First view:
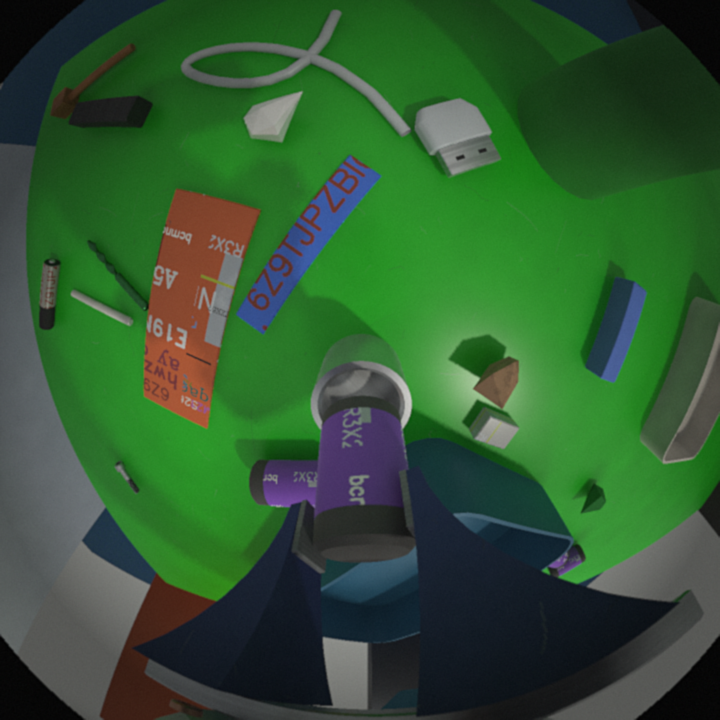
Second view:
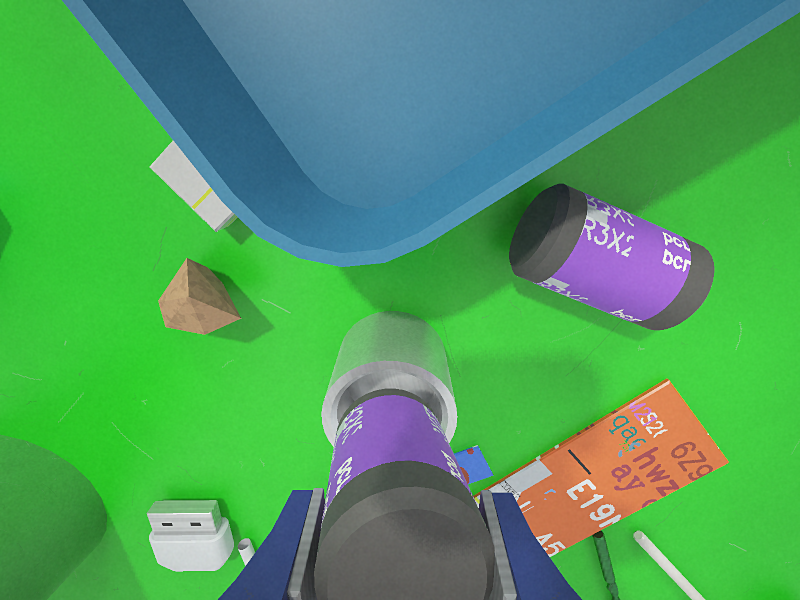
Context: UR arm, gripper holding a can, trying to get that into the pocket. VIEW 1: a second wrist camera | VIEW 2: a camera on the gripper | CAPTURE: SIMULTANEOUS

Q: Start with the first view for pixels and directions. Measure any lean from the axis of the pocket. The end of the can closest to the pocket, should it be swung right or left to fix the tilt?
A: It should be swung right.

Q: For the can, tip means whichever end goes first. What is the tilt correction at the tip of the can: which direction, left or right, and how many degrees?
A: Right, 2°

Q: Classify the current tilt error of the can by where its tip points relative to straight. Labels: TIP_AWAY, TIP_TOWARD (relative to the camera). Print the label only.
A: TIP_TOWARD

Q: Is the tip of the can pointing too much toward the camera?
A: Yes

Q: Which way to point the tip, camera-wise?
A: Away from the camera.
